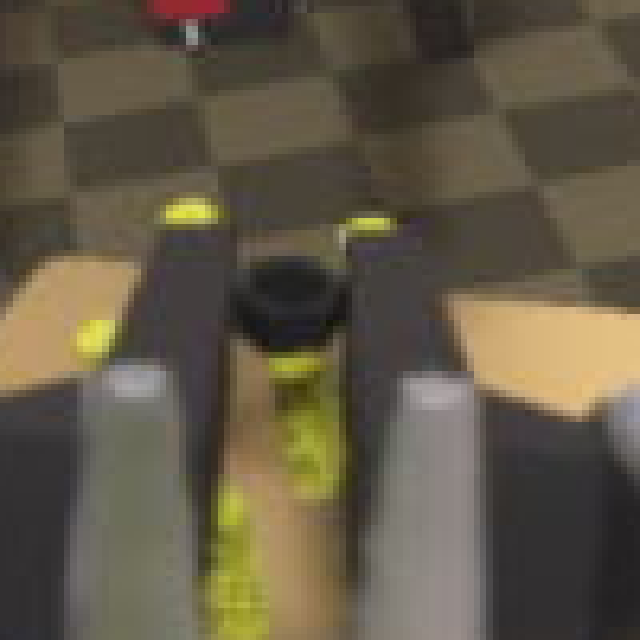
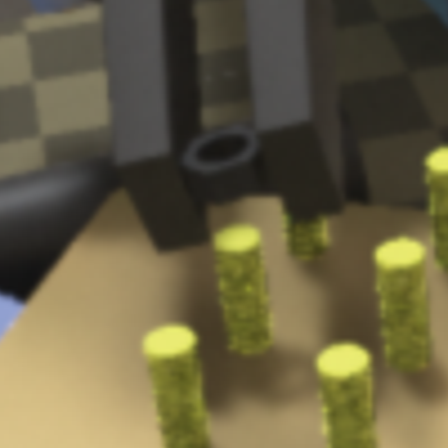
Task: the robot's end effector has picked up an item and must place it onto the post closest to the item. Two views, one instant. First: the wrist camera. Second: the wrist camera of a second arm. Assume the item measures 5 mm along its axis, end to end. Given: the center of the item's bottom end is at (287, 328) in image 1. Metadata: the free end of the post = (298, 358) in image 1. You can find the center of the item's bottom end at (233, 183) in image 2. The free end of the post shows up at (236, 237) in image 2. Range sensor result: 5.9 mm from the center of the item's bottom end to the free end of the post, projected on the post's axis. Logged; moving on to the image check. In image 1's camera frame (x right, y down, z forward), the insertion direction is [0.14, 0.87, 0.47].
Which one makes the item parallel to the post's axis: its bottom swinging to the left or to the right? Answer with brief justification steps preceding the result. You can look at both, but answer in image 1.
Bottom at (287, 328)
10 mm back along its center line: (290, 241)
If it were straight, that would be at (274, 242)
The difference has a component of 16.6 px to the right
At about 10.79 px/mm, that's 16.6 / 10.79 = 1.5 mm
Its back end leans asin(1.5 / 10) = 9° that way, so its bottom points to the left
Answer: right
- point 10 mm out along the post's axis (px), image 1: (285, 275)
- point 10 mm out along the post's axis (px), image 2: (226, 167)
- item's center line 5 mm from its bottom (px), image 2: (222, 149)
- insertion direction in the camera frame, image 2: [0.10, 0.81, 0.57]
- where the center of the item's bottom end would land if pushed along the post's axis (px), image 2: (239, 224)
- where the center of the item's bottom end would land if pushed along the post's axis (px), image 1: (295, 377)
